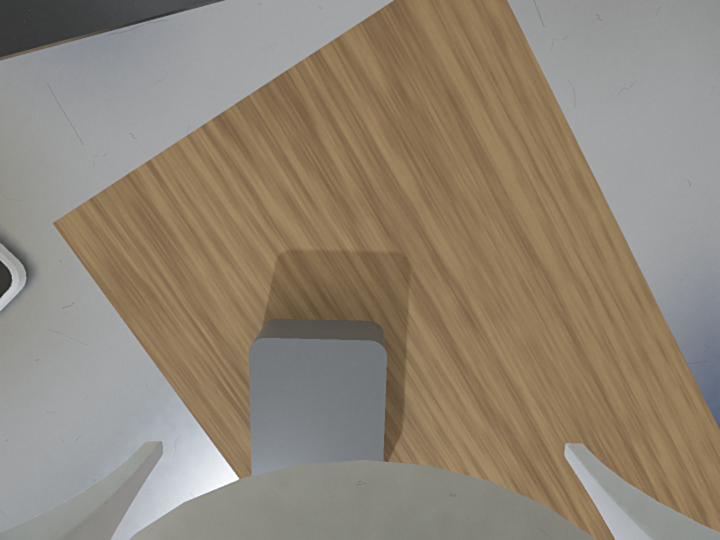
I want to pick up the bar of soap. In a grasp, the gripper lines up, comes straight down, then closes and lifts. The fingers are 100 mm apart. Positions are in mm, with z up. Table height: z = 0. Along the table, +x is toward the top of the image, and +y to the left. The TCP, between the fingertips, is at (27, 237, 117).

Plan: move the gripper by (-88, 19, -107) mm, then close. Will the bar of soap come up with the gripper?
Yes.

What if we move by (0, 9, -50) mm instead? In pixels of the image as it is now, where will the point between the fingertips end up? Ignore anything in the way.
(337, 365)

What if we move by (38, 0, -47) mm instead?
(363, 261)

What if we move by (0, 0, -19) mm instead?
(363, 411)

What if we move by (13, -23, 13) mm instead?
(468, 426)
